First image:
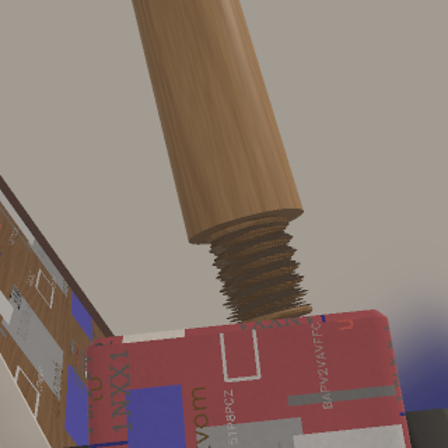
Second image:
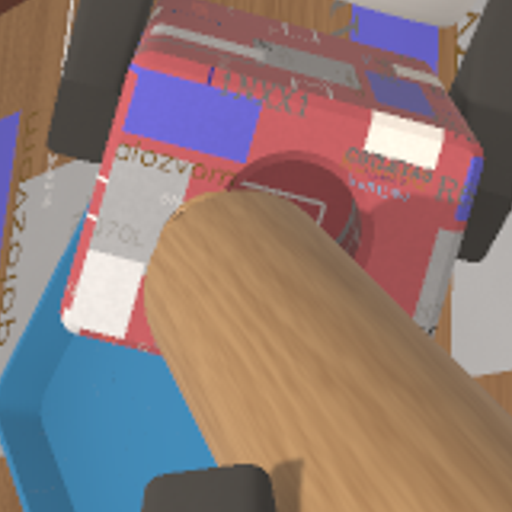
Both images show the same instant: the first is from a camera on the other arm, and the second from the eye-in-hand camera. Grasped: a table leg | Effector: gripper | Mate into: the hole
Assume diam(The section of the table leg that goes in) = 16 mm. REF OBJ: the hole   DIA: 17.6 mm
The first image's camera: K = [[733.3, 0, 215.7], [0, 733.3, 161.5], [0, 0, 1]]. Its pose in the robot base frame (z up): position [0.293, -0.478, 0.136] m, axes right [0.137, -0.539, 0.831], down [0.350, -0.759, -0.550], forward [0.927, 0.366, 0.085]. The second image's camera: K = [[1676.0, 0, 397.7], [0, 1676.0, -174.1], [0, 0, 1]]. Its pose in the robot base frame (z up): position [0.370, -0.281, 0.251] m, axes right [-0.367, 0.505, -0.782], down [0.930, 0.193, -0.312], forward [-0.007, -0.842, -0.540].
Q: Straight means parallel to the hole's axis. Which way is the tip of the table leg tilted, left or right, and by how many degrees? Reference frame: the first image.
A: Right, 8 degrees
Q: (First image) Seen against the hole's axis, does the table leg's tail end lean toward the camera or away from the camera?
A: Toward
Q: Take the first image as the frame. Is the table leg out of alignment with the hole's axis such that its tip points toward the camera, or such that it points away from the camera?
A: Away
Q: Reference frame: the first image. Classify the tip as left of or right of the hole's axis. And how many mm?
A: Right, 8.5 mm
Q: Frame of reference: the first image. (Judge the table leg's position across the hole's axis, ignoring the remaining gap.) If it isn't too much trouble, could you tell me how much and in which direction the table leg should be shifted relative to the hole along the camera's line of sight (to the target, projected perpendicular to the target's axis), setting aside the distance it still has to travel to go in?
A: 4.5 mm toward the camera
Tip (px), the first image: [272, 322]
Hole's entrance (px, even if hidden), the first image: [225, 339]
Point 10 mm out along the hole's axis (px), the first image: [219, 282]
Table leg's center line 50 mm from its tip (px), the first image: [204, 72]
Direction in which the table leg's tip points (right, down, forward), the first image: [0.25, 0.93, -0.26]
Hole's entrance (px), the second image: [292, 232]
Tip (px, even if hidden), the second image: [216, 253]
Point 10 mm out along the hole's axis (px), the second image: [294, 254]
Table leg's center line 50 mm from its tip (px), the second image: [298, 366]
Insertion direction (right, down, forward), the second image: [-0.09, -0.03, 1.00]
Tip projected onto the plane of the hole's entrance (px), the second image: [217, 248]
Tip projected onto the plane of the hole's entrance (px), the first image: [273, 337]
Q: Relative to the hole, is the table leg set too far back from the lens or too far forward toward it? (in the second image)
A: Too far back from the lens, 1.7 mm.
